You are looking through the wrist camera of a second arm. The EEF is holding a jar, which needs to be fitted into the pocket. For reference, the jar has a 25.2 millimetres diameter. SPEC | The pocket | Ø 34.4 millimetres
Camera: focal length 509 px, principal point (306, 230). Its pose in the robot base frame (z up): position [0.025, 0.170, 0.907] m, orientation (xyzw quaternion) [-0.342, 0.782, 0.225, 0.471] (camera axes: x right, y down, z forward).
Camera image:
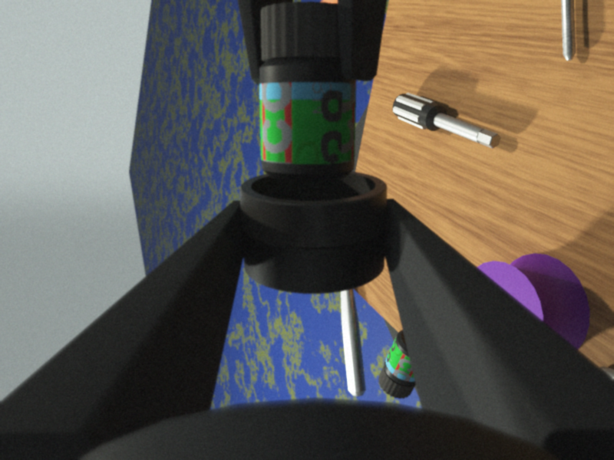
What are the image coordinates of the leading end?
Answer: (307, 175)
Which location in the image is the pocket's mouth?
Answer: (313, 184)
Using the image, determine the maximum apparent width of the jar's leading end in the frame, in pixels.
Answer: 77 px
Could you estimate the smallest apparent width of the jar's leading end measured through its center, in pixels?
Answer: 11 px
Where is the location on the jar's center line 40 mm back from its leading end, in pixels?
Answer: (308, 18)
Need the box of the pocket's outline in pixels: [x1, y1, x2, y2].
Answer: [250, 170, 375, 200]
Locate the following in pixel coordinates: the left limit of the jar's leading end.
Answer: (269, 175)
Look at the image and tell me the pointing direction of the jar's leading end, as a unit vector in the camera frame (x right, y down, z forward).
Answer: [0.00, 0.97, 0.24]
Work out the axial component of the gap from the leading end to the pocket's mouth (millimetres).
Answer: 3 mm
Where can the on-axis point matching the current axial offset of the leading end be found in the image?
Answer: (313, 174)
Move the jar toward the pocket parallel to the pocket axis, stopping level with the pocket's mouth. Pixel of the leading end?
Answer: (308, 184)
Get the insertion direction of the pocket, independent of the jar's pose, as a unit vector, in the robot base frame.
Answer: [-0.52, 0.84, -0.13]
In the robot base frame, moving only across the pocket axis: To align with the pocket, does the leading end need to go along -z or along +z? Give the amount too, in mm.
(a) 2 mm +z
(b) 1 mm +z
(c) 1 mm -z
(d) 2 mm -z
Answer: d
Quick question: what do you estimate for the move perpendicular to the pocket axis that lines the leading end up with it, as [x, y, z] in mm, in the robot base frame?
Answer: [0.0, -0.2, -1.5]
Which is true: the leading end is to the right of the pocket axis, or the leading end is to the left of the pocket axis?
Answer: Left
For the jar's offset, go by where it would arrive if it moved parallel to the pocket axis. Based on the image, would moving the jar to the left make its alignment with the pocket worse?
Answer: Yes
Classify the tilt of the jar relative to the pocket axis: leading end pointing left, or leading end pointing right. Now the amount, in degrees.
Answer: Left, 1°
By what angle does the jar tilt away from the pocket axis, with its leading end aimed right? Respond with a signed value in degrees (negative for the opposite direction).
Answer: -1
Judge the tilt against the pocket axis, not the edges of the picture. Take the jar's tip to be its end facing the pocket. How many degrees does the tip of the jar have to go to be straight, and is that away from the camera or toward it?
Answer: 5°, away from the camera
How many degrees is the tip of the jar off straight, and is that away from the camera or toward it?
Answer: 5°, toward the camera
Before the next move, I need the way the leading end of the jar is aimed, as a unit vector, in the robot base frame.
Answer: [-0.59, 0.81, -0.08]
